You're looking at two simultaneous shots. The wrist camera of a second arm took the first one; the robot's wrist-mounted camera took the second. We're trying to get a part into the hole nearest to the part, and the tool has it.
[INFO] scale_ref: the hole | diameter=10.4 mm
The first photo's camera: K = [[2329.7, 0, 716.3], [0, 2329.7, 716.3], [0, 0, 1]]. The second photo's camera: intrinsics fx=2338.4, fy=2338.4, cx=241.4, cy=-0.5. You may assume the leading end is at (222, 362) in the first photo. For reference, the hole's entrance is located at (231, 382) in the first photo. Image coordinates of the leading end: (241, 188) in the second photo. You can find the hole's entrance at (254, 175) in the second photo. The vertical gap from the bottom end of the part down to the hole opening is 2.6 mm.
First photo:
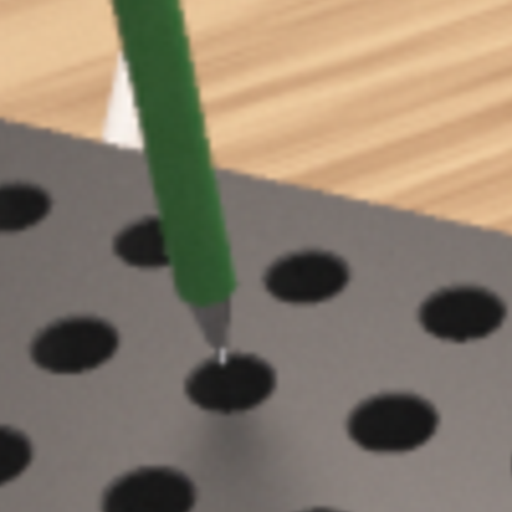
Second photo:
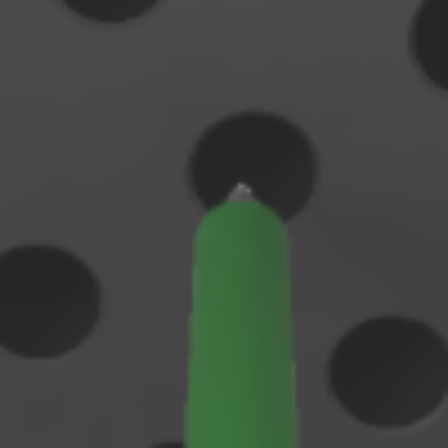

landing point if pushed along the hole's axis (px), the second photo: (241, 177)
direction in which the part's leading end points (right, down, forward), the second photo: [0.00, -0.29, 0.96]
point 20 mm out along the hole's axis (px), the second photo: (255, 267)
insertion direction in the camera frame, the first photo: [-0.01, 0.65, 0.76]
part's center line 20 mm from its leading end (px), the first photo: (194, 232)
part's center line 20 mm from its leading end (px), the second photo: (241, 285)
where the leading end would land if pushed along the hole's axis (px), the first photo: (225, 378)
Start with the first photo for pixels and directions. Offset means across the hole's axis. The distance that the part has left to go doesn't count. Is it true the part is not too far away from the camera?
No
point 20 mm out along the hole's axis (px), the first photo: (205, 253)
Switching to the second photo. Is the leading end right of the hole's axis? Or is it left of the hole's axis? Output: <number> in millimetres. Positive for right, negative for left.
-1
